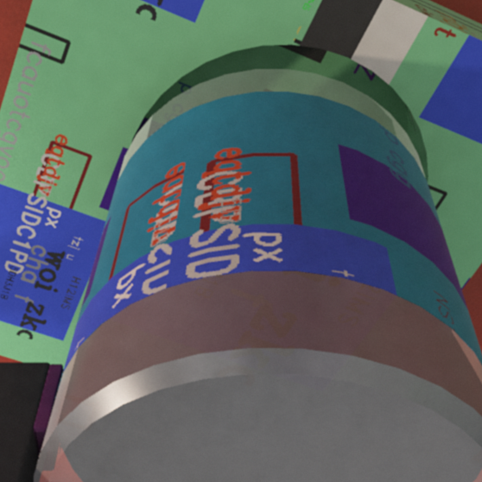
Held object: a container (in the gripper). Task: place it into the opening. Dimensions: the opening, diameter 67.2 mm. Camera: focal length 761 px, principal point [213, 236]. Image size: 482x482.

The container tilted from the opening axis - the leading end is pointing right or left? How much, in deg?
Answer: 4° right

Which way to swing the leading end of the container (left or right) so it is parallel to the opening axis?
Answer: left

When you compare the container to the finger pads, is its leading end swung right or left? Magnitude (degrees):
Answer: 3° right

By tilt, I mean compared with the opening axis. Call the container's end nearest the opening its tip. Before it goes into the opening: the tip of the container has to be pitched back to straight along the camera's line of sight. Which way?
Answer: Away from the lens

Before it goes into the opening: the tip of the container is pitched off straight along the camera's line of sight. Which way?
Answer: Toward the lens

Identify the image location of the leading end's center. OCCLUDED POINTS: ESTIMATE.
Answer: [269, 206]

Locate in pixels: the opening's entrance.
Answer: [275, 192]

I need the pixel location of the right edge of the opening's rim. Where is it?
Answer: [427, 171]

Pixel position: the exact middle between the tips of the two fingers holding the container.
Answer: [268, 383]

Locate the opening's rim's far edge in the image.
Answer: [290, 311]

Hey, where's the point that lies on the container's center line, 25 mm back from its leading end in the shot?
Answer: [269, 280]

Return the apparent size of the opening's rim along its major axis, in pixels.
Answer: 304

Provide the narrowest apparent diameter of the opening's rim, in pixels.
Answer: 265

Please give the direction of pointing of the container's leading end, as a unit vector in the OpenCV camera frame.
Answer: [0.05, -0.60, 0.80]

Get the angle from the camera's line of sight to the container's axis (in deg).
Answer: 34

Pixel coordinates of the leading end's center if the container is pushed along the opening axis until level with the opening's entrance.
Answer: [267, 194]

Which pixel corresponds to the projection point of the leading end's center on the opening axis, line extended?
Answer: [277, 204]
